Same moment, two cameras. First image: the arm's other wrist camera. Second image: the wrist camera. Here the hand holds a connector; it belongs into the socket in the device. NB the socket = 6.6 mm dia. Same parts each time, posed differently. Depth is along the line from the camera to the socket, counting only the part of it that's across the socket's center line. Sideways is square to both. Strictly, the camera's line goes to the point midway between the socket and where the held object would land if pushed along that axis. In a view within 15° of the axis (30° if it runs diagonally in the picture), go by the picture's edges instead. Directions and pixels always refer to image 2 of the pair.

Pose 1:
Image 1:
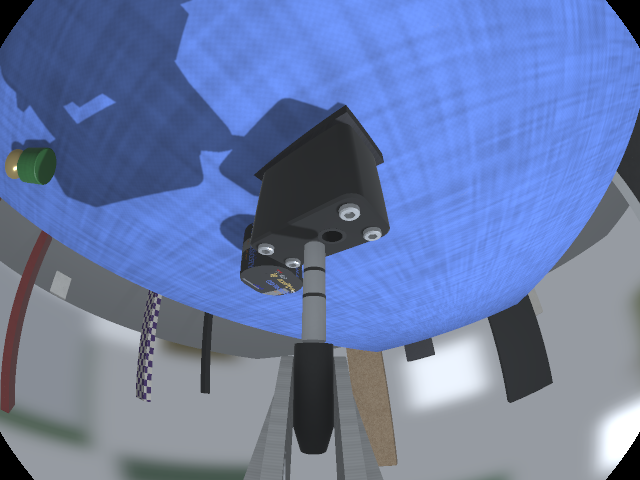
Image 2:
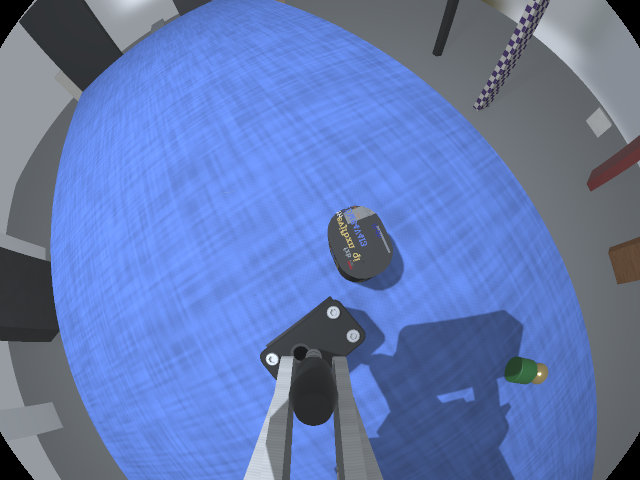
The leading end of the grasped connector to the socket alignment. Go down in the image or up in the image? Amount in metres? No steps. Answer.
Up, 0.0004 m
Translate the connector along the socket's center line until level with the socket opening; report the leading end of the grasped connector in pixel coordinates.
(313, 354)

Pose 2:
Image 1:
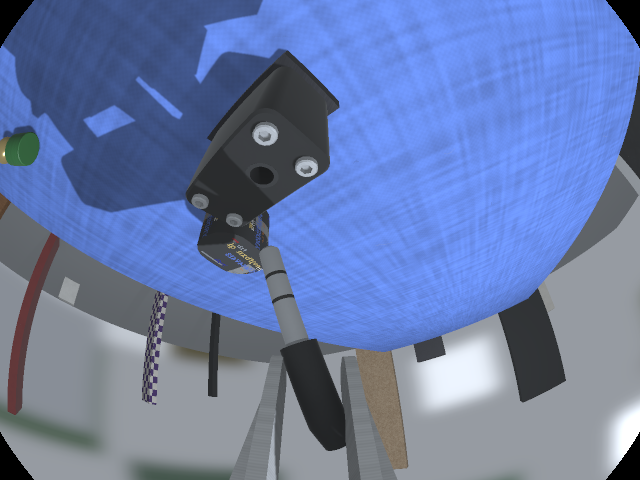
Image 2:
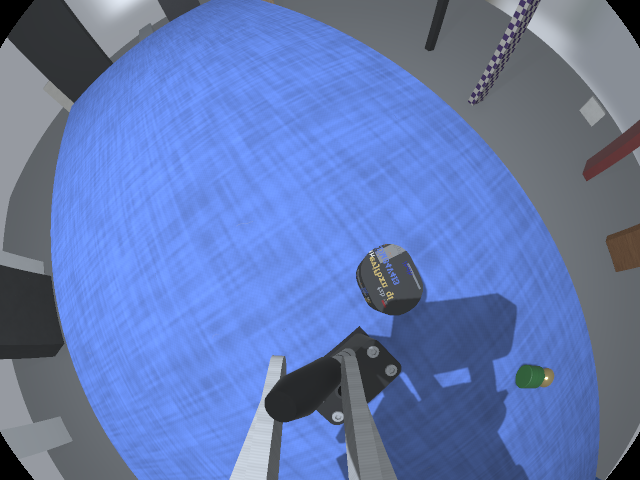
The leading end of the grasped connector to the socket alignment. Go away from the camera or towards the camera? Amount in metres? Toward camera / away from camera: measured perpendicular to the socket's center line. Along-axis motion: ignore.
Away, 0.0179 m
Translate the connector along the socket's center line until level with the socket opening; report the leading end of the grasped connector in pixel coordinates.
(344, 350)

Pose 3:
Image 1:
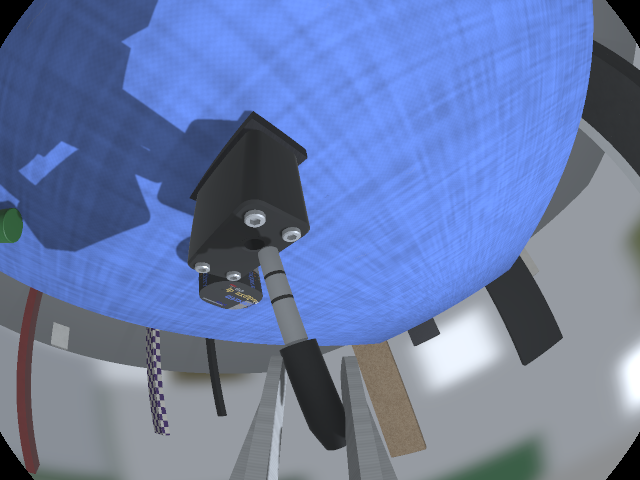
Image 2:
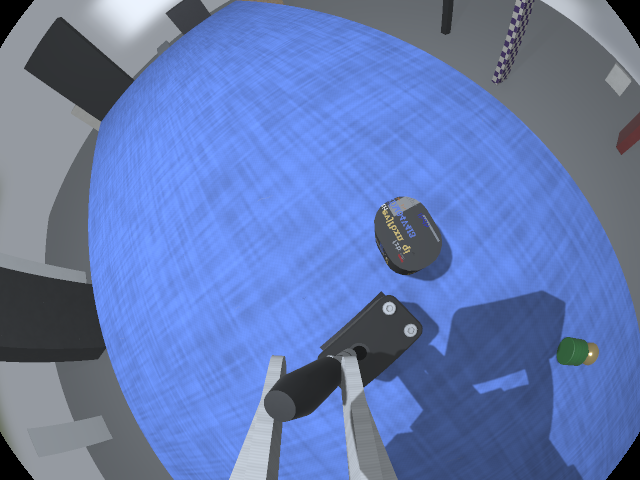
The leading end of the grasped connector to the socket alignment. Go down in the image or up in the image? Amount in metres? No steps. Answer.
Up, 0.0004 m
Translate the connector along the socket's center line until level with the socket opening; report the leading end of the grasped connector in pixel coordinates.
(349, 354)

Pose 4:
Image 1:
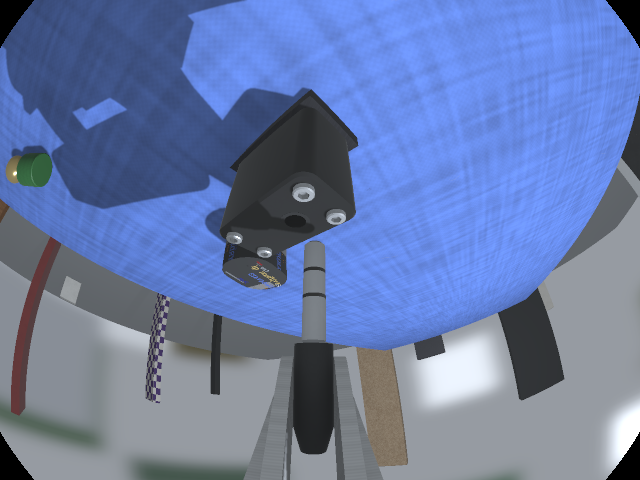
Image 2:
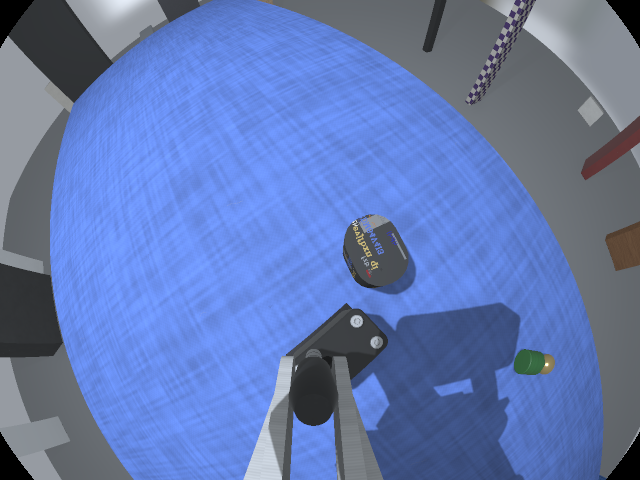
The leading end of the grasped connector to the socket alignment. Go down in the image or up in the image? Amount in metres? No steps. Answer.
Down, 0.0044 m
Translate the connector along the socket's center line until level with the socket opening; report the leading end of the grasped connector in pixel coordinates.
(313, 353)

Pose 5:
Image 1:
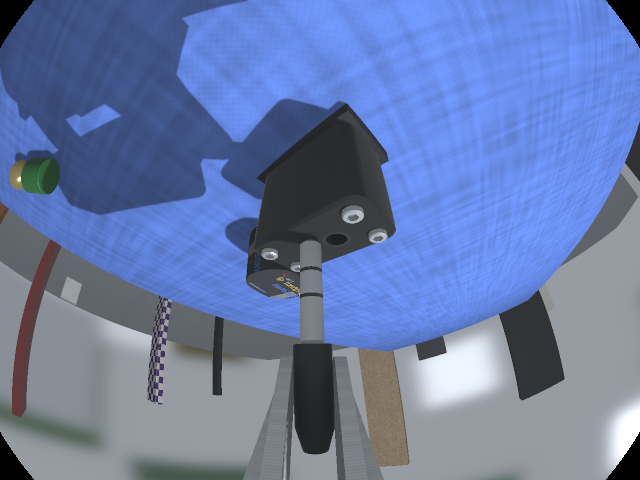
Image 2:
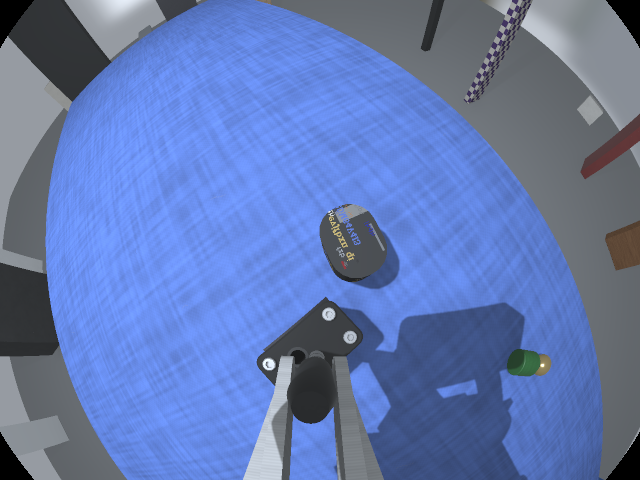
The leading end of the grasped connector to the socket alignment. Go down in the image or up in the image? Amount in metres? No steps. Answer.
Down, 0.0003 m
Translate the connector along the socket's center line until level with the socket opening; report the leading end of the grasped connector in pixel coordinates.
(316, 356)
